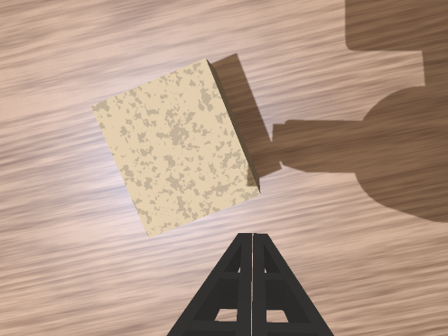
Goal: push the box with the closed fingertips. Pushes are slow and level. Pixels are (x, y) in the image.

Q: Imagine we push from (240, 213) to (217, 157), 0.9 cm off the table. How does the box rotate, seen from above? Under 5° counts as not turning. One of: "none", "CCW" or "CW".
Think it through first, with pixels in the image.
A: In the image, it goes mostly up.
The center of mass is at (185, 146). Projected to the push's height, it's at (190, 144).
The push's line passes right of the center of mass.
Pushing up, right of the center of mass, turns it counterclockwise.
Answer: CCW
